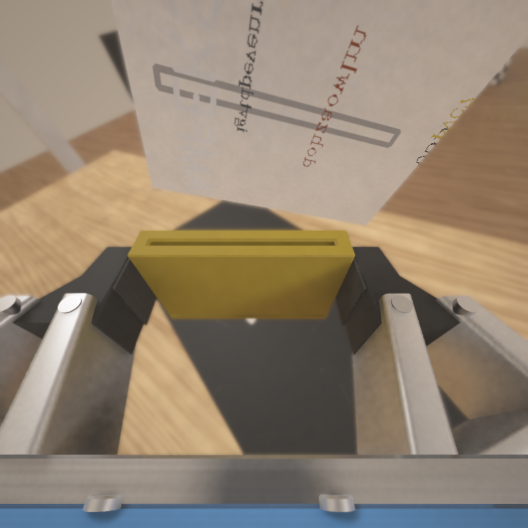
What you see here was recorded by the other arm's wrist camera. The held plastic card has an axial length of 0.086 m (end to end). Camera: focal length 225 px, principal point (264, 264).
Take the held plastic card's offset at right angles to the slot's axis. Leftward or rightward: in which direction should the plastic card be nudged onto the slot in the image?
Leftward
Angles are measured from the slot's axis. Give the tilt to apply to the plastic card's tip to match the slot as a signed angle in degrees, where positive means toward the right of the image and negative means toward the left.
+12°
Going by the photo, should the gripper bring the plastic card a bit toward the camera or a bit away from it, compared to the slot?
A bit away from the camera, 1.0 mm.
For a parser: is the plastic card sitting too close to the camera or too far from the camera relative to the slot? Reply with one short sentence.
It is too close to the camera.
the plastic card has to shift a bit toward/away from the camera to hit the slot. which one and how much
away, 1.0 mm
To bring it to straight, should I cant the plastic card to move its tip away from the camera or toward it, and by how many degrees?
Tip toward the camera, 7°
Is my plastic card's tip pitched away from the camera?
Yes.
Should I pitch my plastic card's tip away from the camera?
No.
